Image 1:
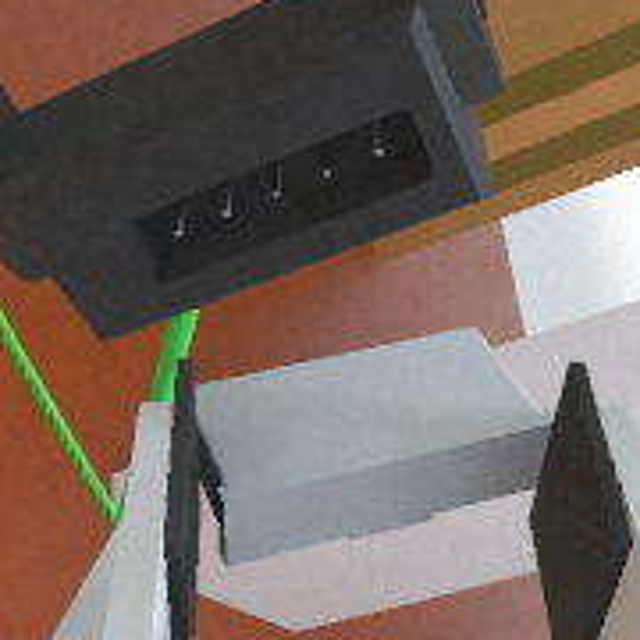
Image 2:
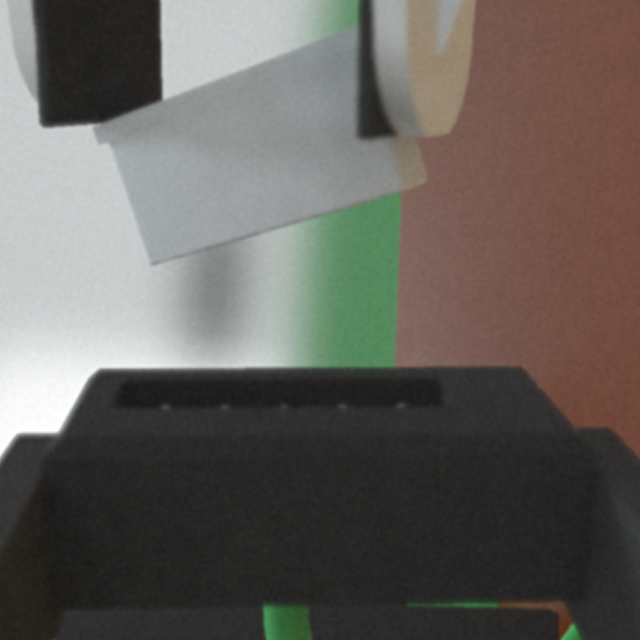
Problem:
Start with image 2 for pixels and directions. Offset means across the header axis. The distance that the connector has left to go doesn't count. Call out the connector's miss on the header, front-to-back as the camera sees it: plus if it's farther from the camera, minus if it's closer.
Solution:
+14.1 mm
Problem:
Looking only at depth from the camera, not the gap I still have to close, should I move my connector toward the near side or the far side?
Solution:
Toward the near side.
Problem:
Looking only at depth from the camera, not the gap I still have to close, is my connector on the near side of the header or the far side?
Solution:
It's on the far side.
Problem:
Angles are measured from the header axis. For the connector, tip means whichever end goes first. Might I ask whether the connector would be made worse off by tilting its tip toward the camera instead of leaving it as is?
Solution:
Yes
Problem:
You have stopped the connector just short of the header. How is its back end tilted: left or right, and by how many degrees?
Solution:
Left, 18°
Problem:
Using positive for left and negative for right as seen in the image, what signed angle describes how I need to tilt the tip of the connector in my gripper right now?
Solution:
18°
